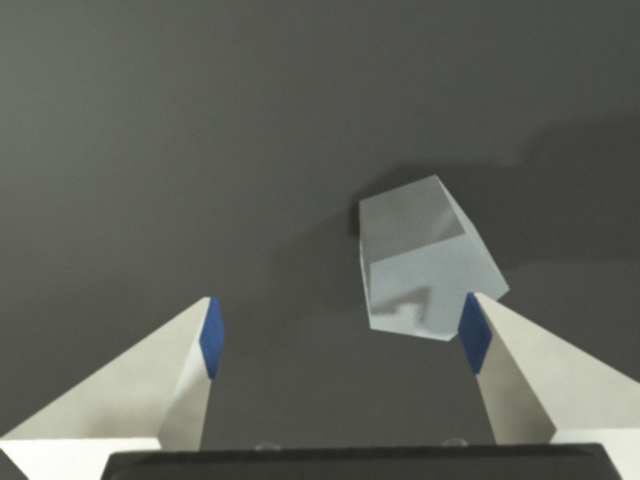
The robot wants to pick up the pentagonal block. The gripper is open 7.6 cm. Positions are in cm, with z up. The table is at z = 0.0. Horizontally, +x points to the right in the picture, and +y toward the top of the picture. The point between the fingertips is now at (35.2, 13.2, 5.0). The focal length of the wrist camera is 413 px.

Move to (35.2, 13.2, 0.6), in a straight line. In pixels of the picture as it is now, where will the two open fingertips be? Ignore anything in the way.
(240, 234) and (429, 231)

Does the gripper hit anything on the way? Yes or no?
Yes
